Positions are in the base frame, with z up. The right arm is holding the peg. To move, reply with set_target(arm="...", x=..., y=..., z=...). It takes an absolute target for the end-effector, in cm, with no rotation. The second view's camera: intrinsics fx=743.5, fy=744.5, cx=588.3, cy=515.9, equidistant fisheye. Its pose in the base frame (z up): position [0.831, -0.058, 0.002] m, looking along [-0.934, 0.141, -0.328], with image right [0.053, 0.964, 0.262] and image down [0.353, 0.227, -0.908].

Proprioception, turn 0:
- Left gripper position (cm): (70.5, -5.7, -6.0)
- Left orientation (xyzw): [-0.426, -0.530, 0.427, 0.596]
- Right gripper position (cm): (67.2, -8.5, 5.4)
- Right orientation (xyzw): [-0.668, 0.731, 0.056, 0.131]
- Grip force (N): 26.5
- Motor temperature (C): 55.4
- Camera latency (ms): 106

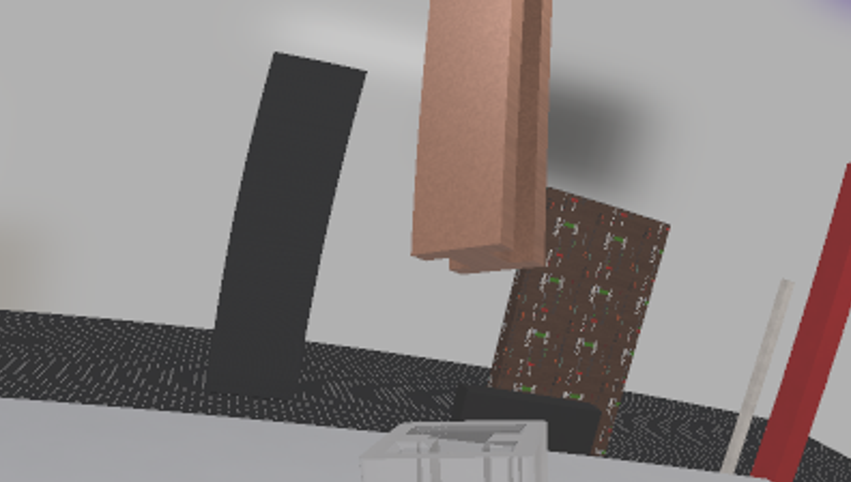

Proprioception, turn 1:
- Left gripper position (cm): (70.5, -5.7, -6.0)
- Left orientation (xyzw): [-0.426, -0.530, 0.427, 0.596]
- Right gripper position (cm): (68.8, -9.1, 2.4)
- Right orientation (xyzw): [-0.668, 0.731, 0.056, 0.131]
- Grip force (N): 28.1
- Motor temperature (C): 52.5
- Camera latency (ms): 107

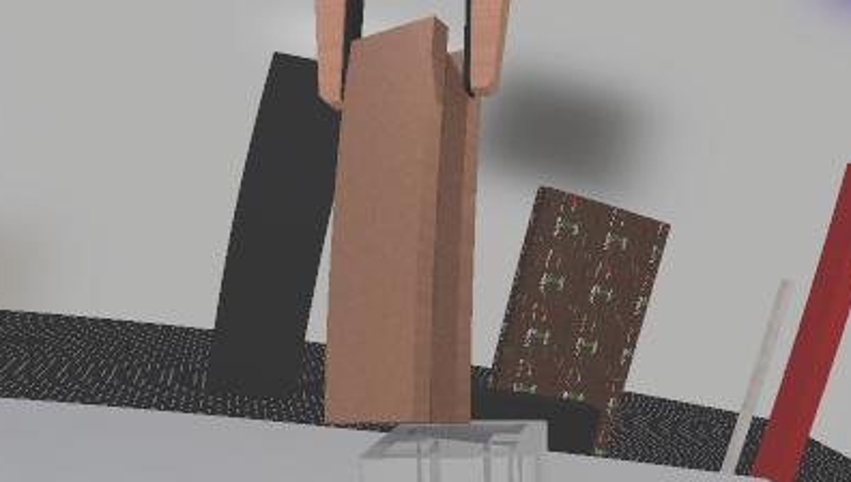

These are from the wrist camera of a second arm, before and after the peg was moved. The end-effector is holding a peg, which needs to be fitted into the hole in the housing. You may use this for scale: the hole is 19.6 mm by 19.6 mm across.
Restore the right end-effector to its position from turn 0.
set_target(arm="right", x=67.2, y=-8.5, z=5.4)
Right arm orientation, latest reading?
[-0.668, 0.731, 0.056, 0.131]
